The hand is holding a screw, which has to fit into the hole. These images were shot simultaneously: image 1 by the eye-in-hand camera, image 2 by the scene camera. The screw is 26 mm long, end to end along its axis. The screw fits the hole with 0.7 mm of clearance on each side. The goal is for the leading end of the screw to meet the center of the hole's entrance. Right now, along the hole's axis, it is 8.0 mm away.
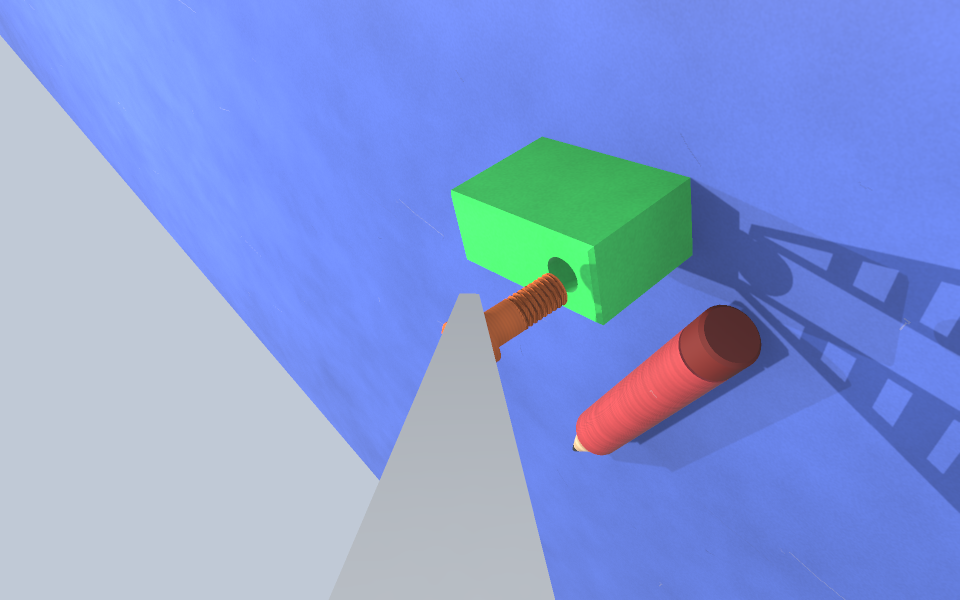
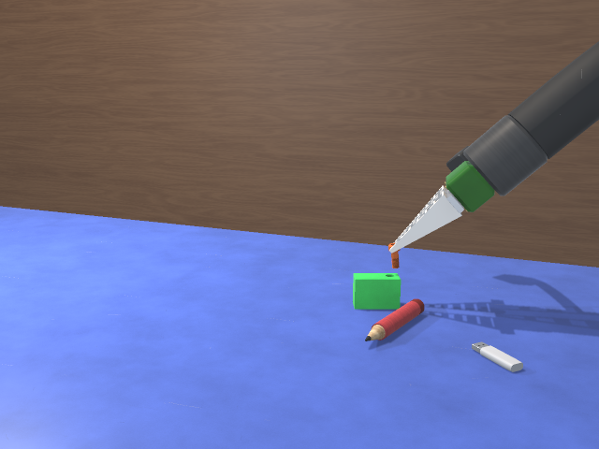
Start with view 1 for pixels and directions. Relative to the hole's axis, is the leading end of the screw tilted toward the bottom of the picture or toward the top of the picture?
Down

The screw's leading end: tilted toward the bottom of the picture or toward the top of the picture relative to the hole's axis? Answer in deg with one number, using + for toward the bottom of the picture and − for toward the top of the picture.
3

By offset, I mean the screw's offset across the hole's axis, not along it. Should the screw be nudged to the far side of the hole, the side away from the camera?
Yes

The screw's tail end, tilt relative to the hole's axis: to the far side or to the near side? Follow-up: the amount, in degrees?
Far side, 7 deg
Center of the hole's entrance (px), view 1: (562, 274)
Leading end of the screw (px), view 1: (556, 288)
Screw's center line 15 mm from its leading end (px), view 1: (500, 323)
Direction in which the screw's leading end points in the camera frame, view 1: [0.80, -0.50, 0.33]
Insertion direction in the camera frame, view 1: [0.74, -0.51, 0.44]
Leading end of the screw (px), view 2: (395, 267)
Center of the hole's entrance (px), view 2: (390, 275)
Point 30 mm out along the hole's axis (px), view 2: (391, 248)
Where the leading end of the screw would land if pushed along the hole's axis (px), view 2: (395, 274)
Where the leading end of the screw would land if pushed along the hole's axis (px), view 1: (582, 269)

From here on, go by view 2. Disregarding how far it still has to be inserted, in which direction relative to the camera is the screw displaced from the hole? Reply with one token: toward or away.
away
